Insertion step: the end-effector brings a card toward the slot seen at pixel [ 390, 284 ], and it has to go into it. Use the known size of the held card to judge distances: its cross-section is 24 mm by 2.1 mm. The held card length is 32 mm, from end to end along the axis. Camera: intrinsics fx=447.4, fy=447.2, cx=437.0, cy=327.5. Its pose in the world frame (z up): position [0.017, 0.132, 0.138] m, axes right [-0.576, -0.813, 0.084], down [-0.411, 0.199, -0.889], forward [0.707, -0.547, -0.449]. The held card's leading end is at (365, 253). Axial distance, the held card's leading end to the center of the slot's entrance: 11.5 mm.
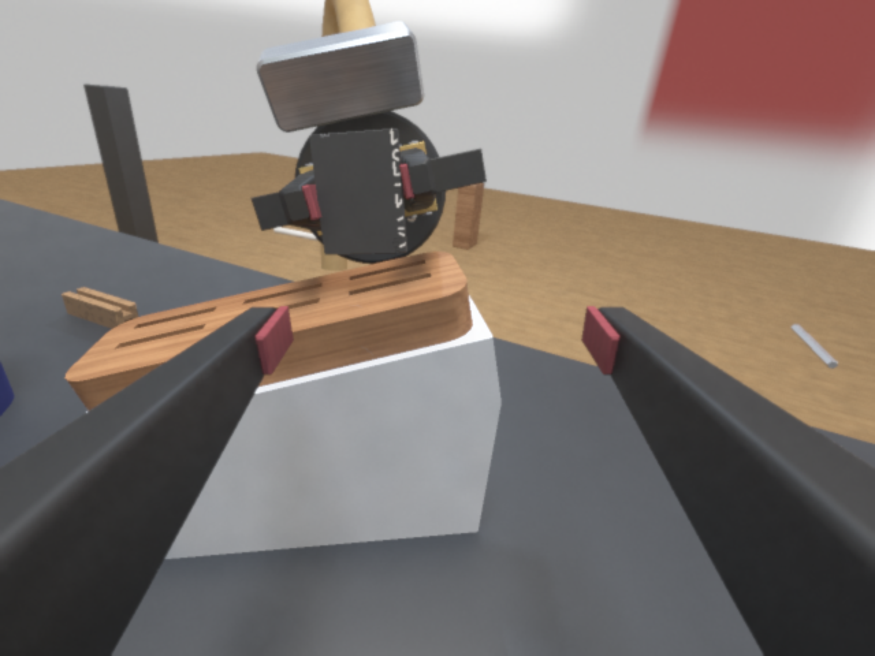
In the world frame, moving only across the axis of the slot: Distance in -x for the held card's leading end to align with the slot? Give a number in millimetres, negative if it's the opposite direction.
0.3
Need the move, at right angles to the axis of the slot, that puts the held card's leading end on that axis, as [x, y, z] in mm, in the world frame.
[-0.3, -4.8, 1.2]
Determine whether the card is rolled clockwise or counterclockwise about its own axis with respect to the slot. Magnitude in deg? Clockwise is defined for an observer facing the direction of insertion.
Clockwise, 17°
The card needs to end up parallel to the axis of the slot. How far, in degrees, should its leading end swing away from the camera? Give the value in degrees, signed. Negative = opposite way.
10
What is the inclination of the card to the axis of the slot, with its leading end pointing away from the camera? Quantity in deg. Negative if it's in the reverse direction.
-10
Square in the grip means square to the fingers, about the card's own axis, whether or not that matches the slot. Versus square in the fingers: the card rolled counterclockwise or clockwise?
Clockwise
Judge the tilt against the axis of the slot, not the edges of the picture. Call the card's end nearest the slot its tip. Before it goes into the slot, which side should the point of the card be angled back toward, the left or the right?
It should be angled back toward the right.
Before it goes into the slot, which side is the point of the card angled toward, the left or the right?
It's angled toward the left.
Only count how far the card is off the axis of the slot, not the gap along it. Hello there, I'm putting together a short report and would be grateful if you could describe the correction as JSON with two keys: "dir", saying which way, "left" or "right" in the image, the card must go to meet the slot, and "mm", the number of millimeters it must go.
{"dir": "right", "mm": 4.7}
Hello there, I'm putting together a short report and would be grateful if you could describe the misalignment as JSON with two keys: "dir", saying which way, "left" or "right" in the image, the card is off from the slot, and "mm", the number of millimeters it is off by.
{"dir": "left", "mm": 4.7}
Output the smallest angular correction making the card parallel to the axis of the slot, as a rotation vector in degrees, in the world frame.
[-12, -5, 3]
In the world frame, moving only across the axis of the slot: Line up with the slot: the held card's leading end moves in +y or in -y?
-y
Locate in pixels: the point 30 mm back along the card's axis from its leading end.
(354, 140)
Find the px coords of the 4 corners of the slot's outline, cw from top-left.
(348, 291), (430, 272), (431, 276), (348, 295)
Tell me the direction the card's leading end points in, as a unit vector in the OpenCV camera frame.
[0.05, 0.95, 0.31]
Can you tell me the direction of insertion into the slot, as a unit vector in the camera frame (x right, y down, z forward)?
[0.17, 0.86, 0.48]
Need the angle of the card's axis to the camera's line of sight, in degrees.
82°
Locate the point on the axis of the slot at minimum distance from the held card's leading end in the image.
(381, 248)
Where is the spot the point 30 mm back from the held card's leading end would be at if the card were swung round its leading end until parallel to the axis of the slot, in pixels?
(336, 142)
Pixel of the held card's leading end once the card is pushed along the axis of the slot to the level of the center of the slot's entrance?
(375, 289)
